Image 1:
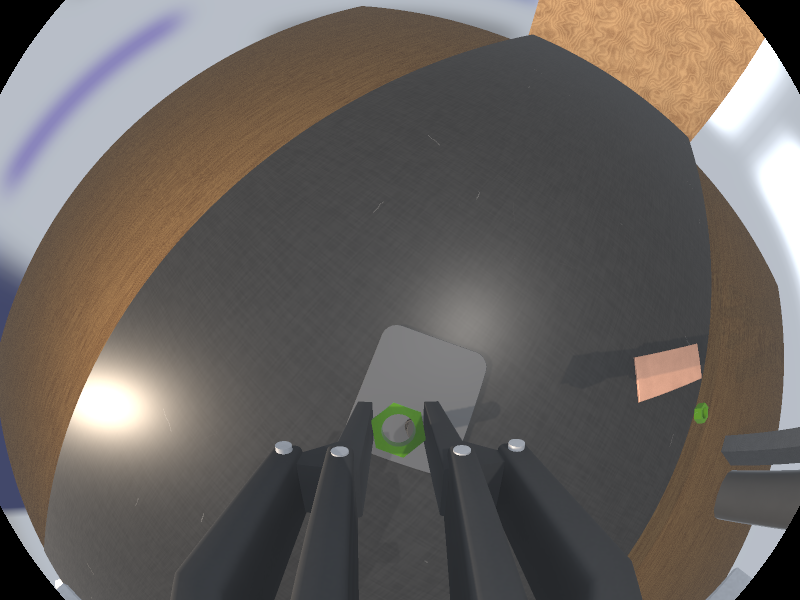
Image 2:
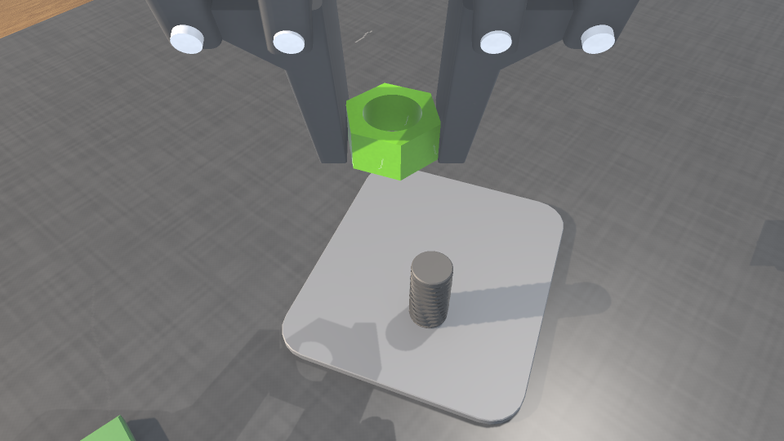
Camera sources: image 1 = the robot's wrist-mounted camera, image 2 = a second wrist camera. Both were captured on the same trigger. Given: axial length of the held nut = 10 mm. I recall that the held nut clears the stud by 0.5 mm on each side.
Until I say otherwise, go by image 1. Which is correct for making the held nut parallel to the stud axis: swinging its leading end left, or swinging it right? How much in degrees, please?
0°
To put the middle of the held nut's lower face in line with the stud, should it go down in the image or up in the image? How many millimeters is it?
Down, 5.9 mm
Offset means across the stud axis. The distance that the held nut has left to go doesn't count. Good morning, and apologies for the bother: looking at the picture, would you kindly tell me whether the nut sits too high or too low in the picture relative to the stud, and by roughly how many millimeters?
Too high, by 5.9 mm
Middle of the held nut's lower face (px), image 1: (398, 427)
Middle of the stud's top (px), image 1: (417, 430)
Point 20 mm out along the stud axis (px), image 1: (420, 435)
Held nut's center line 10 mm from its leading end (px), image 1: (398, 430)
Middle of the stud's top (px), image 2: (432, 266)
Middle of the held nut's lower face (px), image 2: (392, 148)
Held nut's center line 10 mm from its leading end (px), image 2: (392, 113)
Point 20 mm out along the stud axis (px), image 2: (436, 217)
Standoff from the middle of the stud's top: 37.1 mm
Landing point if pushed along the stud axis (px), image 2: (392, 249)
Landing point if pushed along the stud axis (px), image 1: (397, 420)
